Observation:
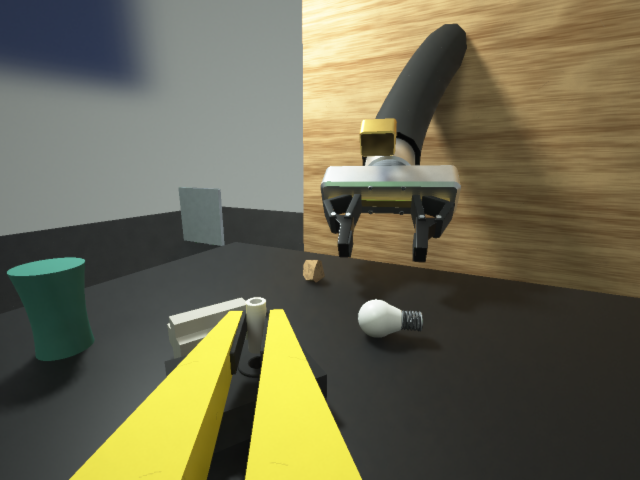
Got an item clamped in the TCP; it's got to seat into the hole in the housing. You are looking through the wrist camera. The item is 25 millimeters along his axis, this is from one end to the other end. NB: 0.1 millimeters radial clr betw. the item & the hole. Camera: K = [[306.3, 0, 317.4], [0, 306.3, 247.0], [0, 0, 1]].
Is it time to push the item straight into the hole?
Yes. It's lined up and straight, so guide it straight in.
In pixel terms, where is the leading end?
[258, 348]
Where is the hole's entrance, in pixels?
[258, 362]
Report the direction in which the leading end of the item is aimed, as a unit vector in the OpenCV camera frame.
[-0.01, 0.97, 0.25]
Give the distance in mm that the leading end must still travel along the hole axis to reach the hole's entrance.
8.1 mm
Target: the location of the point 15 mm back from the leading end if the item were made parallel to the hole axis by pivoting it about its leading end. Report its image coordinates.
[256, 320]
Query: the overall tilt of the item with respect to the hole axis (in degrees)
0
